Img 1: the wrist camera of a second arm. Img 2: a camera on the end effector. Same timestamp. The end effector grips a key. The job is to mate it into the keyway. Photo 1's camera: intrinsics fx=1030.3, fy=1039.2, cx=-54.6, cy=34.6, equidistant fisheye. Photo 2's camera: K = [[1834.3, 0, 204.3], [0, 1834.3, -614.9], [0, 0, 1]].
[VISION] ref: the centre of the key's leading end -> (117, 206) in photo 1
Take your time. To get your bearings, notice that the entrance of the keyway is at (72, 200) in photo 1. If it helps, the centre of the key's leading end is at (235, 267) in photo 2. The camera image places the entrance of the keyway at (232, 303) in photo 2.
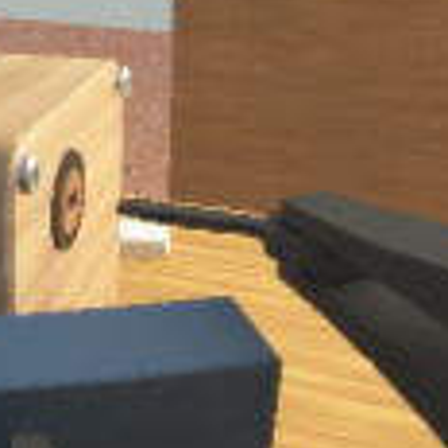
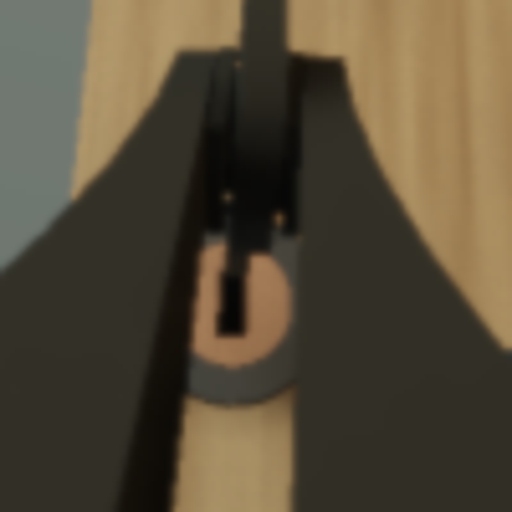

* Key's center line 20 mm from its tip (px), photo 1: (224, 223)
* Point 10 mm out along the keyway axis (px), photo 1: (124, 205)
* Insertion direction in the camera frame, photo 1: [-0.92, -0.05, 0.38]
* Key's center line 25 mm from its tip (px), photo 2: (249, 164)
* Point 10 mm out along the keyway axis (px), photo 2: (230, 266)
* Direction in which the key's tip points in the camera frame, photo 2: [-0.04, 0.71, 0.70]
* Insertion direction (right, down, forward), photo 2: [0.03, 0.72, 0.69]
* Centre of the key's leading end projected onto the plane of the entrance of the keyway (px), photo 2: (236, 299)
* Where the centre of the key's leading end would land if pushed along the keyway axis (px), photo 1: (72, 202)
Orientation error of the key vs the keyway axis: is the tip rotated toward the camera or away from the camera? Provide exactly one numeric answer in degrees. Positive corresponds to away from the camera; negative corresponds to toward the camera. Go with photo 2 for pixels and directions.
1
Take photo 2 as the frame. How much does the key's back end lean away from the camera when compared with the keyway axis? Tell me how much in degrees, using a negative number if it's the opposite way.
-1
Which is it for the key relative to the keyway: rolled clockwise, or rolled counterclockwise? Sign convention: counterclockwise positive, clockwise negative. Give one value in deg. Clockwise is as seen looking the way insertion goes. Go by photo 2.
0
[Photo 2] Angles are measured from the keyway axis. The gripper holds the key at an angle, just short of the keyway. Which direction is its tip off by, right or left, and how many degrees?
Left, 4 degrees
